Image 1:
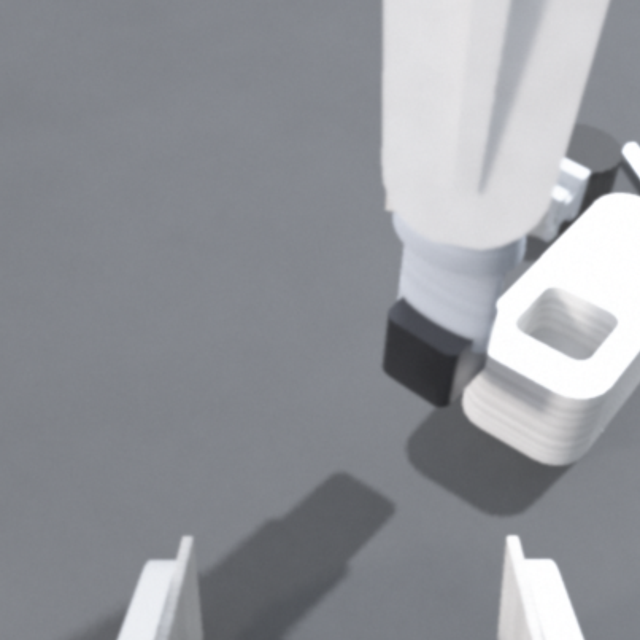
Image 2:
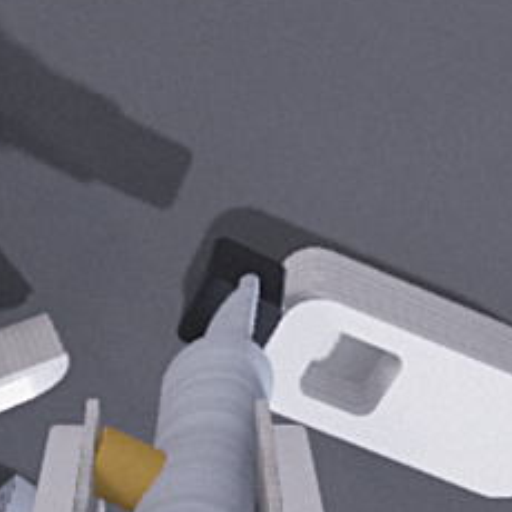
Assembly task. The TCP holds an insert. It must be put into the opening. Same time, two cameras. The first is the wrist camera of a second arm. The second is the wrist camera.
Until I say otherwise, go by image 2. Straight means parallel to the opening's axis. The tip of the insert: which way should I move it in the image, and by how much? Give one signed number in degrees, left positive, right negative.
4°

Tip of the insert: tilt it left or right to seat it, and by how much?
Left by 4°

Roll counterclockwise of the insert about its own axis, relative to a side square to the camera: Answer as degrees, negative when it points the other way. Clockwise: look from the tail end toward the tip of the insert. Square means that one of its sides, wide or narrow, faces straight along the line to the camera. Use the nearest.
-18

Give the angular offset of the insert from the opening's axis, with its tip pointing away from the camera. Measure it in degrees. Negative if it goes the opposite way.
-1

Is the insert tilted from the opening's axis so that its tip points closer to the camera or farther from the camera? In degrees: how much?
closer, 1°

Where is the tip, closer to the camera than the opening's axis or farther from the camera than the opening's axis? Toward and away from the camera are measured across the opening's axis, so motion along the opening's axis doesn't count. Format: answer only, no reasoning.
closer

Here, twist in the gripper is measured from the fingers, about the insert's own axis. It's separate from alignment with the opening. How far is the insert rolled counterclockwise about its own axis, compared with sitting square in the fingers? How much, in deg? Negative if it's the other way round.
-25

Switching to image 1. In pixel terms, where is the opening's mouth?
[567, 322]

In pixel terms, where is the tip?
[433, 367]

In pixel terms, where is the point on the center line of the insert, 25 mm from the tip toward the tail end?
[451, 268]

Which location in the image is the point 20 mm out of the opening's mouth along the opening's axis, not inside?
[591, 241]

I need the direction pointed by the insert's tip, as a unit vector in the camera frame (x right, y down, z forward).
[-0.04, 0.60, 0.80]

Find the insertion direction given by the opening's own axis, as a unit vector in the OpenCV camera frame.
[-0.04, 0.65, 0.76]

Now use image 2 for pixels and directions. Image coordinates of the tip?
[237, 278]

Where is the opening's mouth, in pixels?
[349, 375]

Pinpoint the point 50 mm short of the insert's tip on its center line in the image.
[203, 462]

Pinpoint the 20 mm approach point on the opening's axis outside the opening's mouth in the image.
[357, 441]

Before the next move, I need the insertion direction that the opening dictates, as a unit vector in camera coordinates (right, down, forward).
[0.07, -0.47, 0.88]

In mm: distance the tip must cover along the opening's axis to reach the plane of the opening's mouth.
3.4 mm

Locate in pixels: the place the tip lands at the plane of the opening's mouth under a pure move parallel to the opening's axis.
[237, 269]

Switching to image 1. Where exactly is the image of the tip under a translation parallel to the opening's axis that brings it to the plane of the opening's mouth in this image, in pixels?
[431, 380]
